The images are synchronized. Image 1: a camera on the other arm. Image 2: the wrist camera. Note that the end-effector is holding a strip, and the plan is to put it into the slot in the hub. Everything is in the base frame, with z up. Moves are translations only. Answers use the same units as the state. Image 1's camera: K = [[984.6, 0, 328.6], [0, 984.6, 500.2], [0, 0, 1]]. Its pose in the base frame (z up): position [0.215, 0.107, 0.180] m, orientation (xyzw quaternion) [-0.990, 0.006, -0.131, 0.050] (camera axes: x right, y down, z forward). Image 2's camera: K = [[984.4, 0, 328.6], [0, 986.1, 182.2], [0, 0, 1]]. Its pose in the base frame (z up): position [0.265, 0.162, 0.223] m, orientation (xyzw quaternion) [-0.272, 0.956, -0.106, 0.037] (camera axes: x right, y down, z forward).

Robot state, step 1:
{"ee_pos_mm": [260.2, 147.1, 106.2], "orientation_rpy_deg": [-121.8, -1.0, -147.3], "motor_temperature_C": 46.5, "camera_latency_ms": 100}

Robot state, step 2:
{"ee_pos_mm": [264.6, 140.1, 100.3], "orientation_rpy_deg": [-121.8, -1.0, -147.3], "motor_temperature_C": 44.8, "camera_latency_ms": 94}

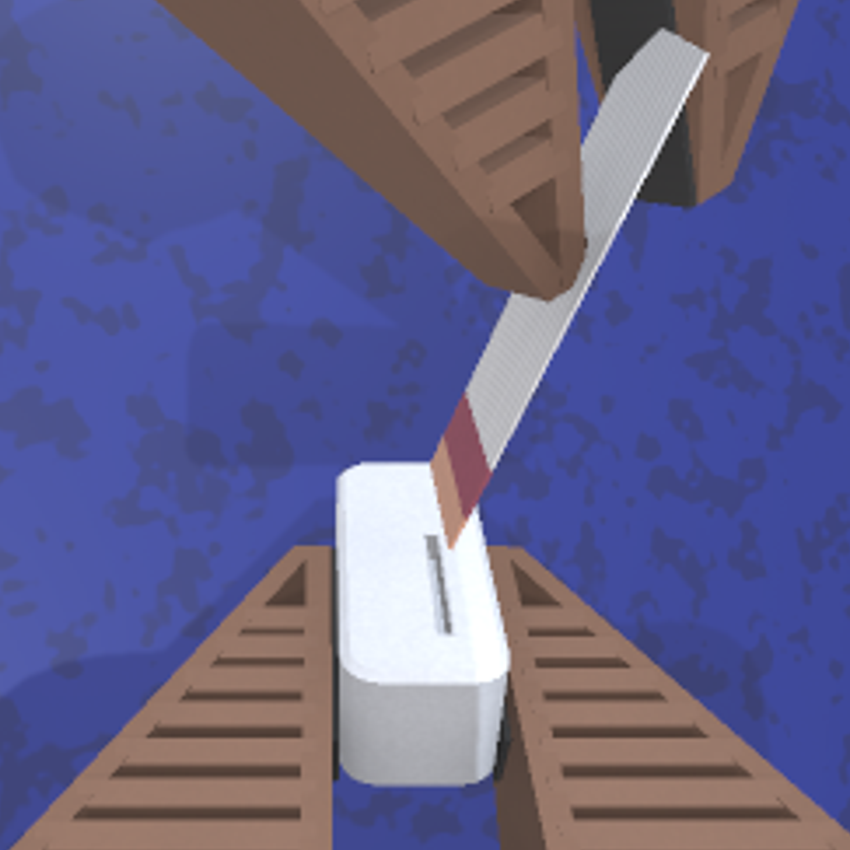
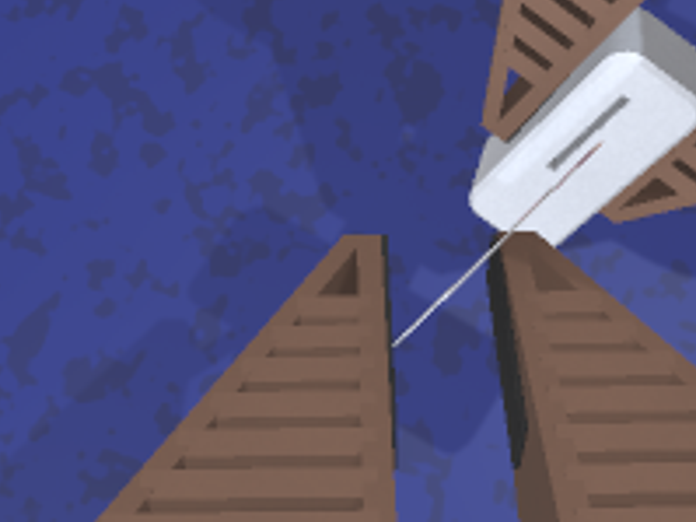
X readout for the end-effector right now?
264.6
